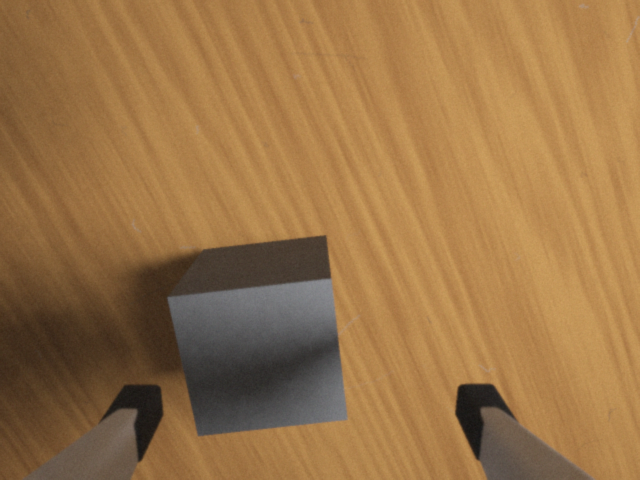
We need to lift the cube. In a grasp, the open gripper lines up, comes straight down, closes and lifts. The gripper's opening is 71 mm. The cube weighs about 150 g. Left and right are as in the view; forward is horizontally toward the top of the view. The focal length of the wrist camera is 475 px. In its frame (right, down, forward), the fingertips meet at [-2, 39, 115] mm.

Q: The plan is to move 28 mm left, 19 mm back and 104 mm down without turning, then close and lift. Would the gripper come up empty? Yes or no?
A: Yes

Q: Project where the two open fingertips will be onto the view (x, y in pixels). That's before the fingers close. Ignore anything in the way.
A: [173, 301] and [327, 302]
